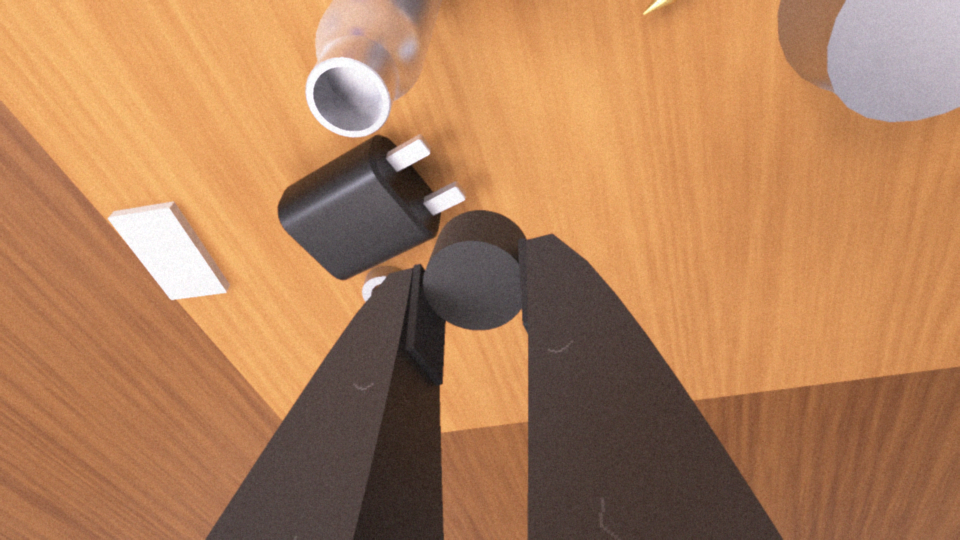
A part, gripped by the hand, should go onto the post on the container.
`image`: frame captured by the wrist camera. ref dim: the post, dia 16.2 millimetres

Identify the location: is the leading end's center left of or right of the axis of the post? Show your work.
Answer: Leading end at (482, 252), post at (347, 100)
Gap along the axis ≈ 3.6 mm
Pushed straight on, it lands at (483, 242)
Its miss has a component of 161.1 px right
Scale that way ≈ 4.87 px/mm
Offset = 161.1 / 4.87 = 33.1 mm
=> Right
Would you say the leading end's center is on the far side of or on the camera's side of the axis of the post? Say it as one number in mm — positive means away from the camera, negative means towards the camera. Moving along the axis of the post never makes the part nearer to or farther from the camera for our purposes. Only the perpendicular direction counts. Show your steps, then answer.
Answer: Leading end at (482, 252), post at (347, 100)
Gap along the axis ≈ 3.6 mm
Pushed straight on, it lands at (483, 242)
Its miss has a component of 107.2 px away from the camera
Scale that way ≈ 4.02 px/mm
Offset = 107.2 / 4.02 = 26.7 mm
=> +26.7
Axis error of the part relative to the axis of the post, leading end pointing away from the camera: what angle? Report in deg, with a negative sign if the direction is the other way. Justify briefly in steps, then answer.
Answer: Leading end at (482, 252)
10 mm back along its center line: (477, 275)
If it were straight, that would be at (480, 283)
The difference has a component of 6.9 px towards the camera
At about 3.58 px/mm, that's 6.9 / 3.58 = 1.9 mm
Its back end leans asin(1.9 / 10) = 11° that way, so its leading end points away from the camera
=> +11
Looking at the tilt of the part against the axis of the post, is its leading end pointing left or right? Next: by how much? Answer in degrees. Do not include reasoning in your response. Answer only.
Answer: Right, 7°
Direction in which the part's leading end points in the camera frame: [0.11, -0.49, 0.86]
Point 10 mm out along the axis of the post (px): (335, 126)
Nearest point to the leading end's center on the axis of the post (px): (343, 109)
